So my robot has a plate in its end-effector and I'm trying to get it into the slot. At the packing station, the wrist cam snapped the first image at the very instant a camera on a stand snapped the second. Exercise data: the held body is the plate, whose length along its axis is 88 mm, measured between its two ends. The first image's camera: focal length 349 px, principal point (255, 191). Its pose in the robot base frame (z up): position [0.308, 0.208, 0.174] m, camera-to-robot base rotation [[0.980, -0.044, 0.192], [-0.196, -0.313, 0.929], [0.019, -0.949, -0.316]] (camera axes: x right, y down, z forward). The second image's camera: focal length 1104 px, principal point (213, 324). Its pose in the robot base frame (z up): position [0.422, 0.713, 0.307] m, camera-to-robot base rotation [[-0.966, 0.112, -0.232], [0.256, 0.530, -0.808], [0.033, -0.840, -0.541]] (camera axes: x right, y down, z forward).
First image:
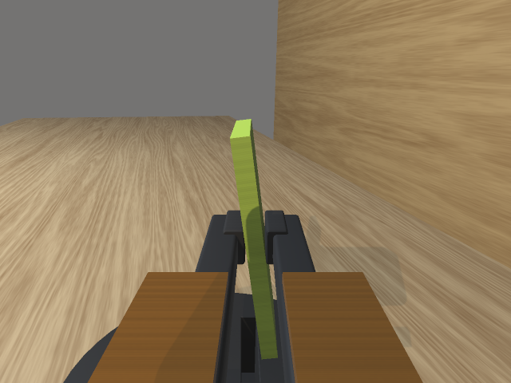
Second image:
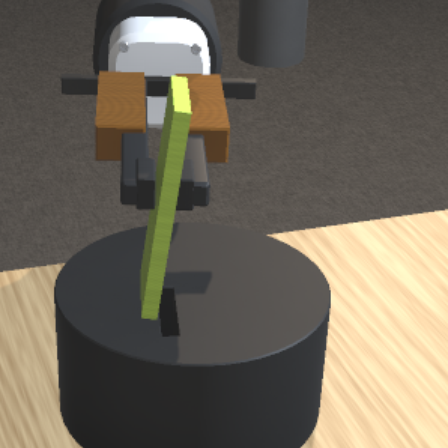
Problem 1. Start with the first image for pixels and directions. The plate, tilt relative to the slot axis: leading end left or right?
right
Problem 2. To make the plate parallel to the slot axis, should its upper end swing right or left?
right
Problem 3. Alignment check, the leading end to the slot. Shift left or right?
left
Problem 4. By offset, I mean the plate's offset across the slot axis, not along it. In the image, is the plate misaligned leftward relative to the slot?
No
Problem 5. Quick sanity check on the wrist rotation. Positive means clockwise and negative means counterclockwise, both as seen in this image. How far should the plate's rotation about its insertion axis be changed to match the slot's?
-2°
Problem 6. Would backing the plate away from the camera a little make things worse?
Yes
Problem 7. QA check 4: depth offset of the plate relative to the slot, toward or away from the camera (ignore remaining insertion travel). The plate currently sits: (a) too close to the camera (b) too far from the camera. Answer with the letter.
b
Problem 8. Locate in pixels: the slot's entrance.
(249, 345)
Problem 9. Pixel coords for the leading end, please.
(268, 325)
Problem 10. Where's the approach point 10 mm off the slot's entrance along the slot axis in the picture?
(249, 326)
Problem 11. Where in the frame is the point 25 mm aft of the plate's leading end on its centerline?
(261, 276)
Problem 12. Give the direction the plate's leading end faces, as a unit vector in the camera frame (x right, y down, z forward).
[0.12, 0.94, 0.33]
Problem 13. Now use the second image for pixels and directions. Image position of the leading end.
(148, 295)
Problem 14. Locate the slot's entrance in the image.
(167, 310)
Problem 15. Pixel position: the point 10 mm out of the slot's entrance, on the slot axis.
(167, 290)
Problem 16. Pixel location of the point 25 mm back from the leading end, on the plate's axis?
(156, 242)
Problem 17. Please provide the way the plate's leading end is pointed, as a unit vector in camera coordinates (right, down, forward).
[-0.17, 0.84, 0.51]
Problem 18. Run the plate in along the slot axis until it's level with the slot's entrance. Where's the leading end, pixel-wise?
(148, 313)
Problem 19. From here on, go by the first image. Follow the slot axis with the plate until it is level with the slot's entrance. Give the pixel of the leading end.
(267, 341)
